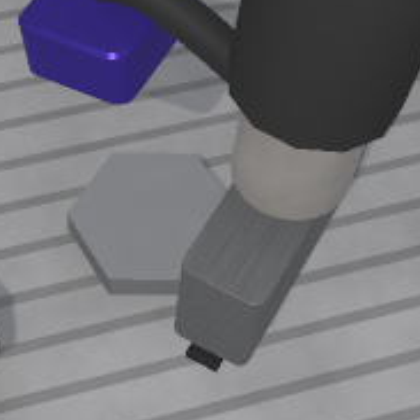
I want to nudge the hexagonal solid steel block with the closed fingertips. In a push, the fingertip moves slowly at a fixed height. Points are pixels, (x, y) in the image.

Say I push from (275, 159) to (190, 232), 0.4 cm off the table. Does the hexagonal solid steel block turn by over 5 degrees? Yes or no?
Yes
